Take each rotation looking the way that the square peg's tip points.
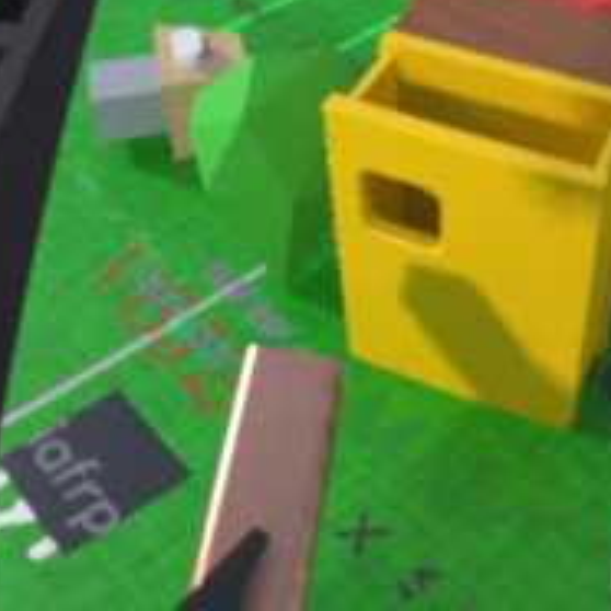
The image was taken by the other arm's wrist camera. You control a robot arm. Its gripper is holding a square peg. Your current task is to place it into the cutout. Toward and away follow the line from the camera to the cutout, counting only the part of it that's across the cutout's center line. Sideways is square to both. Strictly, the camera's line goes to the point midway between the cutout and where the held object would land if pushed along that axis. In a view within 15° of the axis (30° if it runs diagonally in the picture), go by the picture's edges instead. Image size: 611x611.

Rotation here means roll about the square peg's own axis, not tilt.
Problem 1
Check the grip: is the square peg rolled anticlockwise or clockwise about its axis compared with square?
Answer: anticlockwise
